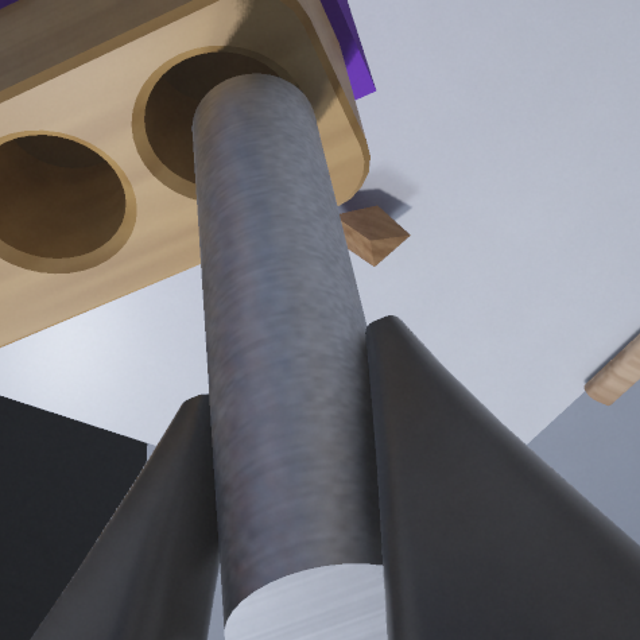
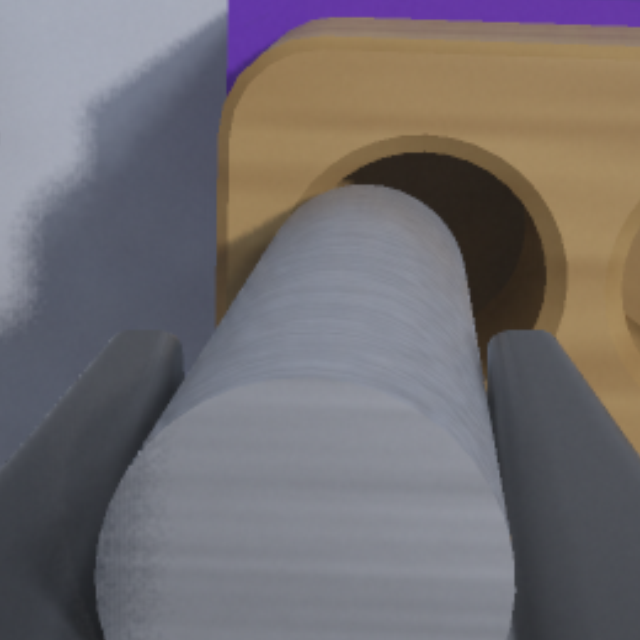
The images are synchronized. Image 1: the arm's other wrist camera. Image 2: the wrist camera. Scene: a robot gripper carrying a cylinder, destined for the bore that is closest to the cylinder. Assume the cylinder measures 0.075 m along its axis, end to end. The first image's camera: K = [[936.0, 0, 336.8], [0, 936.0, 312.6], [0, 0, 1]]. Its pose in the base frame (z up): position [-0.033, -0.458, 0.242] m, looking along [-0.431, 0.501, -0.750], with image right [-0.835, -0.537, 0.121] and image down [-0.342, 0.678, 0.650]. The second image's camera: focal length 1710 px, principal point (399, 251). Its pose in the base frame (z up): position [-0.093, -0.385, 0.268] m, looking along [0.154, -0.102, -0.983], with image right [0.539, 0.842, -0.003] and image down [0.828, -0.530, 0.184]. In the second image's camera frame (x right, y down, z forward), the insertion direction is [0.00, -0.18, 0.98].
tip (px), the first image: (254, 129)
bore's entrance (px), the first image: (222, 129)
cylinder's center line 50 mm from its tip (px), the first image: (296, 397)
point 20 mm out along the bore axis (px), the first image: (227, 209)
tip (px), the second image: (364, 285)
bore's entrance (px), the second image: (420, 280)
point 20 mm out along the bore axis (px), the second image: (423, 334)
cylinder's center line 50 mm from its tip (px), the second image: (334, 433)
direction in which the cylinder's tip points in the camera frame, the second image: [0.01, -0.14, 0.99]
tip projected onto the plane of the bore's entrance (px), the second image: (365, 277)
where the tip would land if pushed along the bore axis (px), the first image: (253, 116)

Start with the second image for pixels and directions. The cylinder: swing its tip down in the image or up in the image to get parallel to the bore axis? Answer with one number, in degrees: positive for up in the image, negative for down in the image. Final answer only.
2

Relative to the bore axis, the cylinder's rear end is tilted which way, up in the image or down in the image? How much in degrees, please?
up, 2°

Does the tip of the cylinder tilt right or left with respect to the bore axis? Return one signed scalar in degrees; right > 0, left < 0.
1

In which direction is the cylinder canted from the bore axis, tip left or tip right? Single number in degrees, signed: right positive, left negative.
1

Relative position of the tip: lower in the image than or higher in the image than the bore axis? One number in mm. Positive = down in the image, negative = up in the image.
-0.3

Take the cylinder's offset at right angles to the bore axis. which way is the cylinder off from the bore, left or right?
left

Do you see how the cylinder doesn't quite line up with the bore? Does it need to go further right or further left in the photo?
It needs to go further right.

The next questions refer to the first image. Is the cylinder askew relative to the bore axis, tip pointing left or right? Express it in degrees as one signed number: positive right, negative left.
-1
